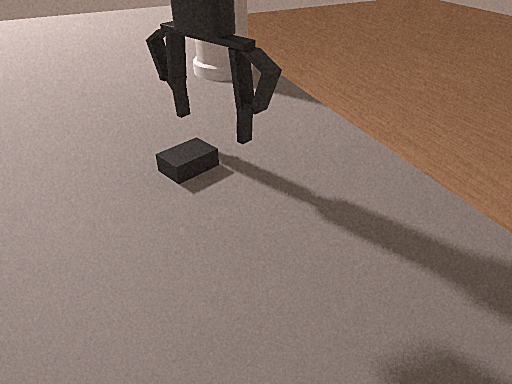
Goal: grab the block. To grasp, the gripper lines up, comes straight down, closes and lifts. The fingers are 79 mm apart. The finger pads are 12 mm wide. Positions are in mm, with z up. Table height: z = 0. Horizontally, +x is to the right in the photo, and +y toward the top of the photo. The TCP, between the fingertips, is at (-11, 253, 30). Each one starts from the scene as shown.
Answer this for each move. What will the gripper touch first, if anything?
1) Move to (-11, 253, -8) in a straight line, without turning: The table
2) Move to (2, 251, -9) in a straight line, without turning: The table
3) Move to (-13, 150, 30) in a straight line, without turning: Nothing
